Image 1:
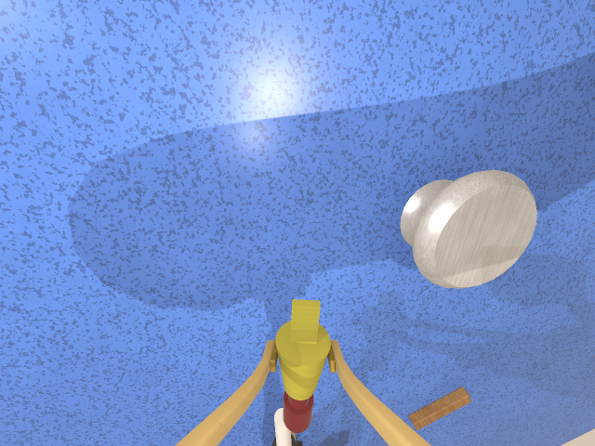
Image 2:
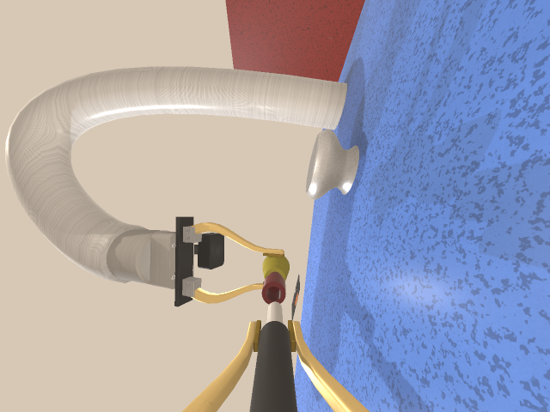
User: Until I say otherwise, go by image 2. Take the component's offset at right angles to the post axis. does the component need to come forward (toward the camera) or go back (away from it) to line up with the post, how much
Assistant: back, 8.7 mm
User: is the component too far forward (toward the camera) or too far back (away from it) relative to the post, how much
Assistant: too far forward, 8.7 mm
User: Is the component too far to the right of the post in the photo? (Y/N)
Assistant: N
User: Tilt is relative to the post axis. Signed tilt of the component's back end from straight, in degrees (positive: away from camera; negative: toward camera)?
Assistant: -4°
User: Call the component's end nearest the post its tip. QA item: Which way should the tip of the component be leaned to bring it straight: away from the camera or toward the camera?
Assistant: The tip should be leaned 4° toward the camera.
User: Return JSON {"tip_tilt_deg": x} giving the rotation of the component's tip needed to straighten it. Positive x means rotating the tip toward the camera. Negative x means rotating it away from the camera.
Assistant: {"tip_tilt_deg": 4}
